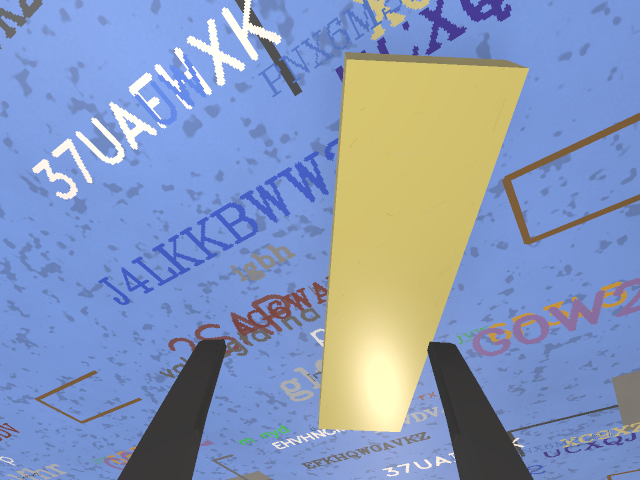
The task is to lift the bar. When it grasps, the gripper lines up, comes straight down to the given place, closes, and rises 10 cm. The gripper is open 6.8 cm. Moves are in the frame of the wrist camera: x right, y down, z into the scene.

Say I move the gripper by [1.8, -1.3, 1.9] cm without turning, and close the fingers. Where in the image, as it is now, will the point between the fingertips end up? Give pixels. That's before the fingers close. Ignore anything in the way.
[372, 296]

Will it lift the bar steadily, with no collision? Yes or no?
Yes
